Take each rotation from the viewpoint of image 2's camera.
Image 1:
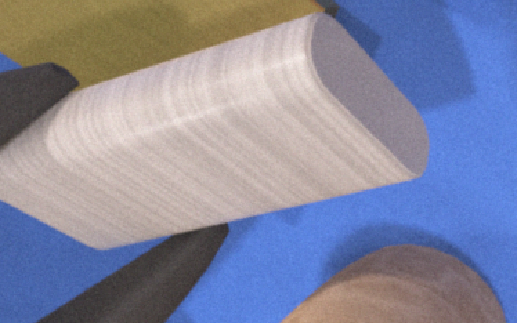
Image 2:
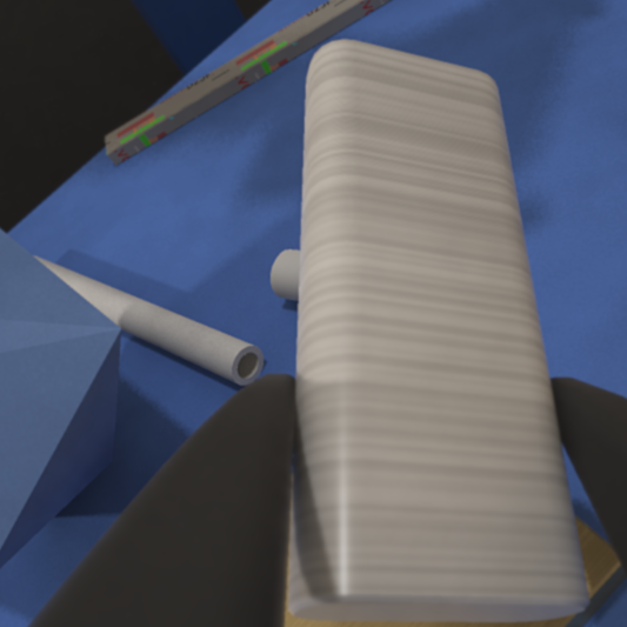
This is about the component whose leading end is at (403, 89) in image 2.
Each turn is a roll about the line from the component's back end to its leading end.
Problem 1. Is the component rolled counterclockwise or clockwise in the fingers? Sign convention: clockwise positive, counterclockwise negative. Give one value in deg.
+12
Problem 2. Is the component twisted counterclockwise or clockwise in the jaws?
Clockwise
